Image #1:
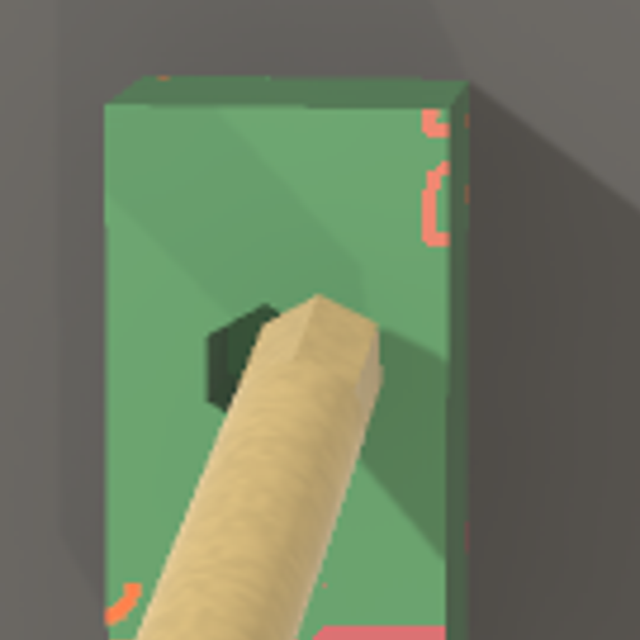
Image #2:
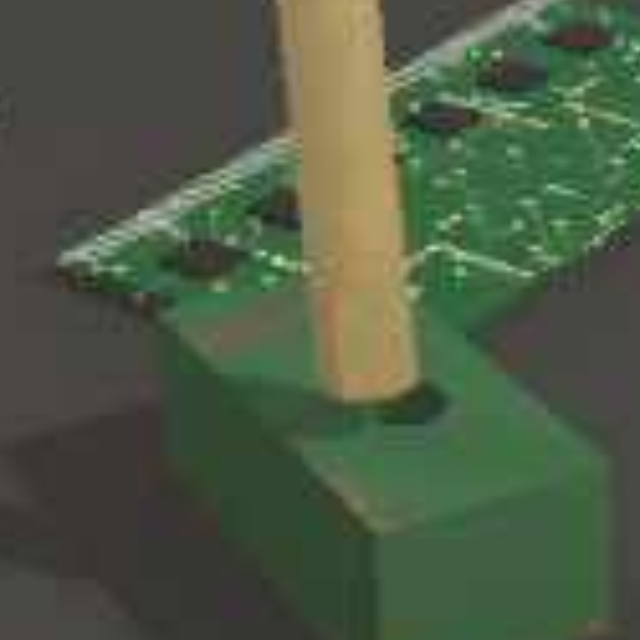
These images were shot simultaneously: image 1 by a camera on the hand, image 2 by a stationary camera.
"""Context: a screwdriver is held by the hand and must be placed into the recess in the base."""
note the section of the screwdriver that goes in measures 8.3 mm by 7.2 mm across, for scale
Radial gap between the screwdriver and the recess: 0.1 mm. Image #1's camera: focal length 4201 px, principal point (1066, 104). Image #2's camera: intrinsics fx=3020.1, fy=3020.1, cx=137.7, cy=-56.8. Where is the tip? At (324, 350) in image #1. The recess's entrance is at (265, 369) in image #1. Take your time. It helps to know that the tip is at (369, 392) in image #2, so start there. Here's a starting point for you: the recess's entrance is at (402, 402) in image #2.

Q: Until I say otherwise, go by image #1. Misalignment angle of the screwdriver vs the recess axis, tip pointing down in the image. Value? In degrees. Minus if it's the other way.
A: -15

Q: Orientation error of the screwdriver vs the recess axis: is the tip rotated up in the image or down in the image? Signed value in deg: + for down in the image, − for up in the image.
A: -15

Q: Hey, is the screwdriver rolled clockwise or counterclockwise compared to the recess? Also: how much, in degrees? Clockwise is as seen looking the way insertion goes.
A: counterclockwise, 2°

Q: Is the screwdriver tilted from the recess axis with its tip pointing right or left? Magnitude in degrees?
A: right, 3°

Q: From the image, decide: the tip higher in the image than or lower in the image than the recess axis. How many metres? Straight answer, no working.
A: higher, 0.0018 m

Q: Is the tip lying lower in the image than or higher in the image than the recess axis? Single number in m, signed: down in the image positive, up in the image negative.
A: -0.0018

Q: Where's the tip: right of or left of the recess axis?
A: right

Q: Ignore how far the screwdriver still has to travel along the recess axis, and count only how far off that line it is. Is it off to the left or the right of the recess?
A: right
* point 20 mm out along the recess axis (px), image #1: (220, 433)
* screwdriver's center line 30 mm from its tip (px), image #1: (238, 581)
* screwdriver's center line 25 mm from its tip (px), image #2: (338, 97)
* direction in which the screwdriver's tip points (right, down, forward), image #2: [0.11, 0.99, 0.10]
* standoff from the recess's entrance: 0.0031 m
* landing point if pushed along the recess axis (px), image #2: (369, 424)
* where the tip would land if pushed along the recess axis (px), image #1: (329, 341)

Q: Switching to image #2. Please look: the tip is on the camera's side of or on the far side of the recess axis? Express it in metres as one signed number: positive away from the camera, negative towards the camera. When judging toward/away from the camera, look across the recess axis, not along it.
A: -0.0036

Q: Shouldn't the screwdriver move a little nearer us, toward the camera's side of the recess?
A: No

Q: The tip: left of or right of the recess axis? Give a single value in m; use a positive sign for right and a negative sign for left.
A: -0.0028
